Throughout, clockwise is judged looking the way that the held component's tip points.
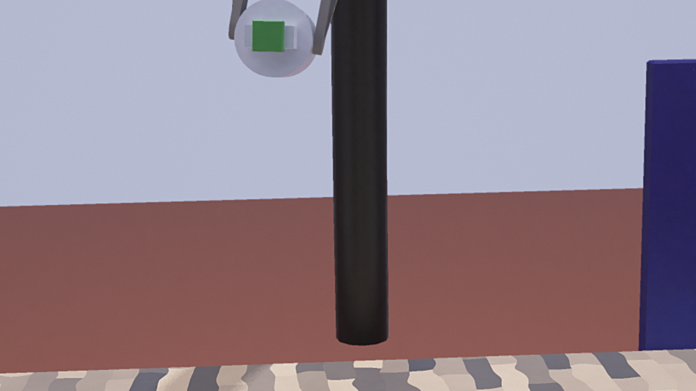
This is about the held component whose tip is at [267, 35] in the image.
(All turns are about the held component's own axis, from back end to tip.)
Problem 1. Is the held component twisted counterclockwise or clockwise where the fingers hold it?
Clockwise
